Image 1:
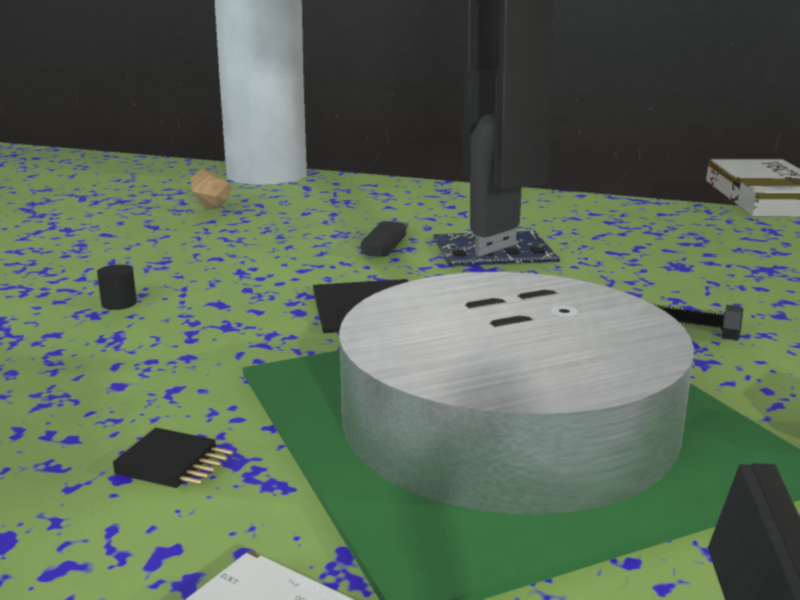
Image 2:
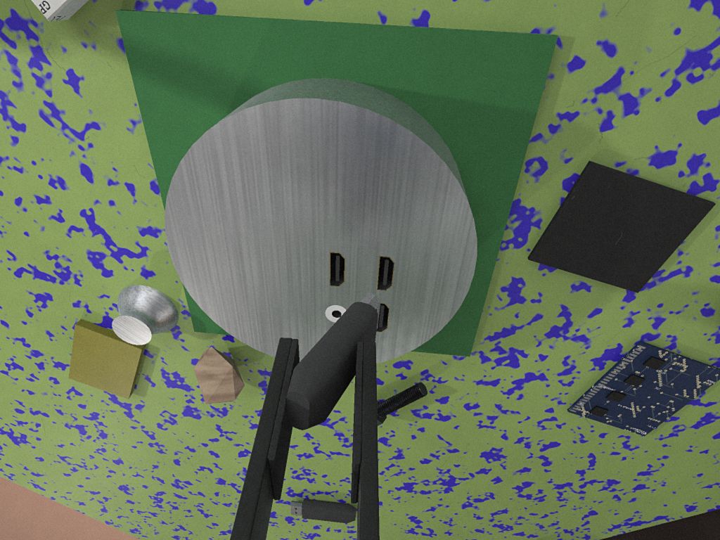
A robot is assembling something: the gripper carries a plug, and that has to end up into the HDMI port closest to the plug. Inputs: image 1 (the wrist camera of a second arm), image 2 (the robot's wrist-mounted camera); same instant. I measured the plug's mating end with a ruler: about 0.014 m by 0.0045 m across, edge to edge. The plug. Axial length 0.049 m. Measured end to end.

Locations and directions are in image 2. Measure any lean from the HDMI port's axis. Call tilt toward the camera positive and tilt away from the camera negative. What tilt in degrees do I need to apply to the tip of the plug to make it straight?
+11°
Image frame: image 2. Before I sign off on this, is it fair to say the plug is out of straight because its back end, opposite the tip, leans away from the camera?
No
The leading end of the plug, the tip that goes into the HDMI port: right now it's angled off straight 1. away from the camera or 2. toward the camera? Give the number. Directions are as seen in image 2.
1
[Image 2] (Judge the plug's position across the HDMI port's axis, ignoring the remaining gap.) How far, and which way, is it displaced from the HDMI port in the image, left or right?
3.5 mm left
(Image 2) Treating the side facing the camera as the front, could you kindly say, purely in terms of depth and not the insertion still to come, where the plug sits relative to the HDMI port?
Behind it
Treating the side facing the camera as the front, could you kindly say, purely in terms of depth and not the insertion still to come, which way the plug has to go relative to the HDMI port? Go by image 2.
Toward the front
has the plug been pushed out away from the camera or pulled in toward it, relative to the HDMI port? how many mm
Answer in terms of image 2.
pushed out away from the camera, 0.9 mm
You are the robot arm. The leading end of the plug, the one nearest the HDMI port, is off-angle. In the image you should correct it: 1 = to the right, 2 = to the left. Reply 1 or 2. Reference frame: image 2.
2
